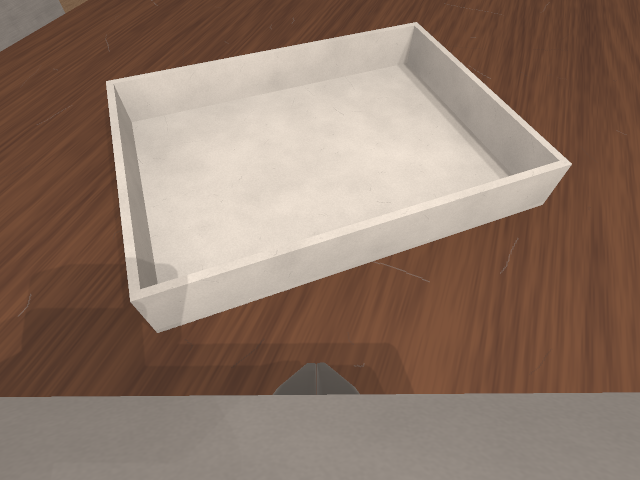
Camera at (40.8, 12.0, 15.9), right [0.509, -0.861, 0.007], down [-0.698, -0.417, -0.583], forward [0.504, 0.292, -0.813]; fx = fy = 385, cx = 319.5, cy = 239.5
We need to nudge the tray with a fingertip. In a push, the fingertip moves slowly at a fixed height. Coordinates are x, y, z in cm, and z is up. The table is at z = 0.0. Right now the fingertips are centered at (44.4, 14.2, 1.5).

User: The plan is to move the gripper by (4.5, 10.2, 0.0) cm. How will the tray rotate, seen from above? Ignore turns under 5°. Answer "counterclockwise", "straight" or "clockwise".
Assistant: clockwise

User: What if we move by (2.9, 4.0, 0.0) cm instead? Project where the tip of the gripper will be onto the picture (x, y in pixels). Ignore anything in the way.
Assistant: (272, 267)

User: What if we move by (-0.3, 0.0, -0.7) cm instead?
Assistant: (312, 386)
